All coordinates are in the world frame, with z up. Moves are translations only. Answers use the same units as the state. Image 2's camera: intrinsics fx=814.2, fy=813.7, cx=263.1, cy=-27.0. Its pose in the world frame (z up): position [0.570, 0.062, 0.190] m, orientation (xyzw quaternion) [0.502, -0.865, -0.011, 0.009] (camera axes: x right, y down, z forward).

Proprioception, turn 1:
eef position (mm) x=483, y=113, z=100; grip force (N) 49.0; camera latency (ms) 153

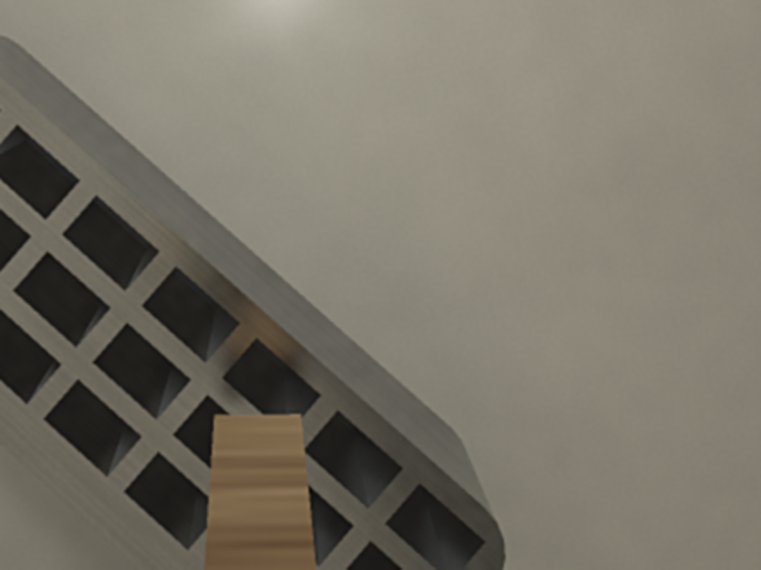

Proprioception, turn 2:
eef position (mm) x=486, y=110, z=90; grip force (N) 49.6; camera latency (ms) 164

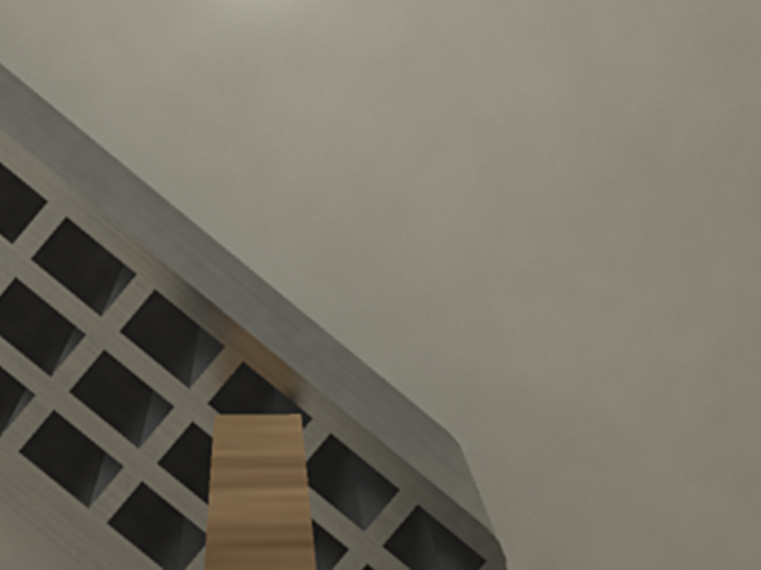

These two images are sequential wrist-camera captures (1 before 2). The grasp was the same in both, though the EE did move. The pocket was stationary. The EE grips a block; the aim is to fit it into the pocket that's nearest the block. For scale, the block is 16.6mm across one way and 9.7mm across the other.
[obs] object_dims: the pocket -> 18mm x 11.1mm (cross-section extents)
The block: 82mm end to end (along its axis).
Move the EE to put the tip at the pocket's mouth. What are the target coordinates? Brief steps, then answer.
Now at x=486, y=110, z=90
Move by x=3, y=-2, z=-3
x: 486 + 3 = 489
y: 110 - 2 = 108
z: 90 - 3 = 87
So: x=489, y=108, z=87
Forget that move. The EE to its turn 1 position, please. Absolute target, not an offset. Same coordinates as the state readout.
x=483, y=113, z=100
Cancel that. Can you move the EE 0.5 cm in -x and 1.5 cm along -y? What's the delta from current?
x=-5, y=-15, z=0
